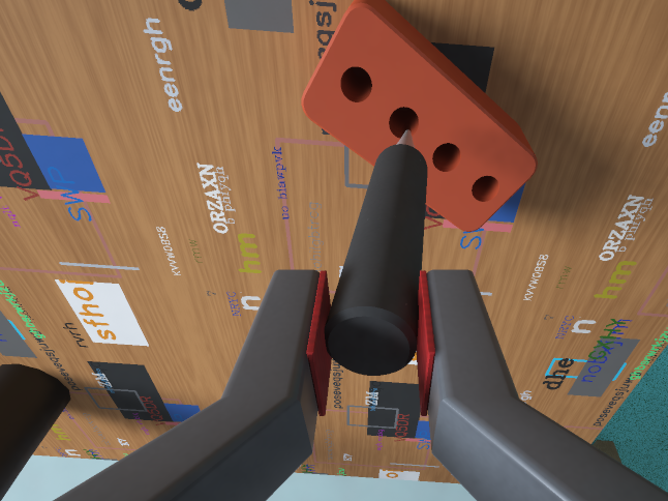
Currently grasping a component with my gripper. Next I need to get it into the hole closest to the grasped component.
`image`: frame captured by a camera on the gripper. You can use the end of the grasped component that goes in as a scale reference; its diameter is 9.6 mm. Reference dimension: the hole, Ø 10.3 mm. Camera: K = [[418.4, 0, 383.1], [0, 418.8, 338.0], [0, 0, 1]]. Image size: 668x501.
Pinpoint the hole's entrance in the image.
(403, 123)
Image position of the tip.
(407, 133)
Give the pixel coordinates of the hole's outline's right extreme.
(418, 123)
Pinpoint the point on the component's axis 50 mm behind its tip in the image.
(395, 201)
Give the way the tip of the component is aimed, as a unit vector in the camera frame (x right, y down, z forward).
[0.10, -0.68, 0.73]
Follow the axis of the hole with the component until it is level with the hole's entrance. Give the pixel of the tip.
(408, 120)
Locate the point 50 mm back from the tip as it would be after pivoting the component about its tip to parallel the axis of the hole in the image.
(407, 208)
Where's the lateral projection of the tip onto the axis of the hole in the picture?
(403, 135)
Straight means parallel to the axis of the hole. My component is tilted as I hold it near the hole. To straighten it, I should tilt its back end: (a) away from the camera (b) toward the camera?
a
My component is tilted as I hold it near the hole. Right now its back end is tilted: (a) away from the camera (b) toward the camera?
b
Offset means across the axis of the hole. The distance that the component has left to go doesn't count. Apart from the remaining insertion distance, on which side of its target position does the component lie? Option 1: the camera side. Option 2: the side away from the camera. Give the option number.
1
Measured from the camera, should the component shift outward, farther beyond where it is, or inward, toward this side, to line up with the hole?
Outward
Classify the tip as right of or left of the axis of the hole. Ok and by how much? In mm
Right, 1.4 mm
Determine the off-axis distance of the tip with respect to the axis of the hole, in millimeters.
1.6 mm
